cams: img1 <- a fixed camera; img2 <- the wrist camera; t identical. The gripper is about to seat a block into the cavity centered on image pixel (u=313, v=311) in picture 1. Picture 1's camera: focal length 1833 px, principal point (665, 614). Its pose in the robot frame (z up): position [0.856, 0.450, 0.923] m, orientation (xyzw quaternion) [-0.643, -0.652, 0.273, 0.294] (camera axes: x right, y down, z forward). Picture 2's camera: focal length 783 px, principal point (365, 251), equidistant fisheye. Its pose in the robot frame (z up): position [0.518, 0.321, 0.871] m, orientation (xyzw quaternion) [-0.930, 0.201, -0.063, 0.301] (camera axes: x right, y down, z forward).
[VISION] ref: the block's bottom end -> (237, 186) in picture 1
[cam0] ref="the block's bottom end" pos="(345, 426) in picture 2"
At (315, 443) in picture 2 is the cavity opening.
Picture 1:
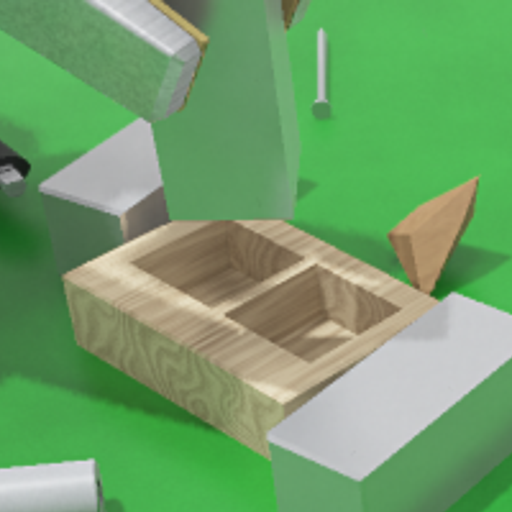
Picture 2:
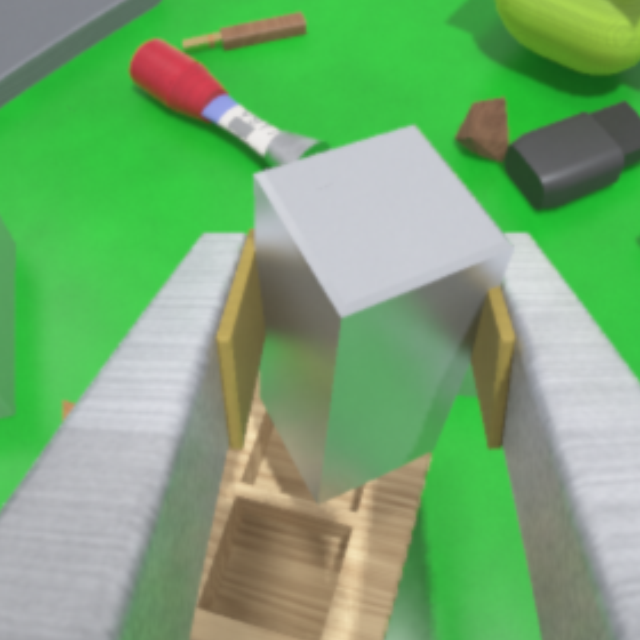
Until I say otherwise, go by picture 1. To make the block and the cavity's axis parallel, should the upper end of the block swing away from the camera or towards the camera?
away

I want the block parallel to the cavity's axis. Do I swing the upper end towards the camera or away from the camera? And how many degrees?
away, 6 degrees

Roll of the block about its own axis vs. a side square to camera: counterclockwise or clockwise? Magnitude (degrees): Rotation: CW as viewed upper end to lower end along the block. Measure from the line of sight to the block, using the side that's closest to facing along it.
clockwise, 10 degrees

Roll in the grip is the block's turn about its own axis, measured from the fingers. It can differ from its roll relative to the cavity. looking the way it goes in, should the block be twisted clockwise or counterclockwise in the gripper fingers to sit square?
clockwise

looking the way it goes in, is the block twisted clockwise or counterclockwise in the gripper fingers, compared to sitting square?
counterclockwise

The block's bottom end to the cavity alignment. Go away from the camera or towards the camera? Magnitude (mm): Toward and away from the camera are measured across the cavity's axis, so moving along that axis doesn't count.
away, 0.8 mm

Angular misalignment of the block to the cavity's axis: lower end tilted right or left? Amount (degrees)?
right, 1 degree
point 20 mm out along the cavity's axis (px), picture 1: (303, 227)
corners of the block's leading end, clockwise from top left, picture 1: (186, 154), (296, 153), (290, 220), (175, 221)
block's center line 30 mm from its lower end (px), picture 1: (215, 49)
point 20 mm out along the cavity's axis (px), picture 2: (309, 406)
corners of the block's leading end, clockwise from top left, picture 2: (266, 401), (368, 359), (426, 450), (319, 501)
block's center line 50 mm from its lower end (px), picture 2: (374, 254)
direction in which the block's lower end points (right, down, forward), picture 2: [-0.10, 0.62, 0.78]
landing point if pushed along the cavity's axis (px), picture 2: (349, 481)
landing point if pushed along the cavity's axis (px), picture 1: (256, 319)

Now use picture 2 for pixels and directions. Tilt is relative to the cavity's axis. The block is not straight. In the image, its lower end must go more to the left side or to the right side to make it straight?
right

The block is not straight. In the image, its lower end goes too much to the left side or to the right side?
left
